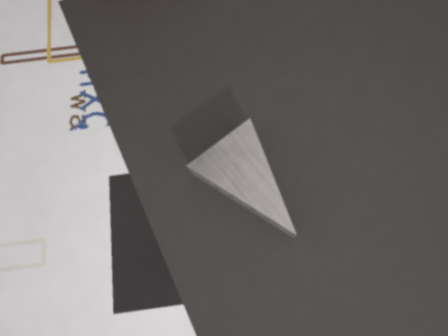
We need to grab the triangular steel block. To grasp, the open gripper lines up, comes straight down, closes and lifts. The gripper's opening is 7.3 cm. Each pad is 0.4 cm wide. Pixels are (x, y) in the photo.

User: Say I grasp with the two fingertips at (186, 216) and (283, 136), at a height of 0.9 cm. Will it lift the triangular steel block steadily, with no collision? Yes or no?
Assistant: Yes
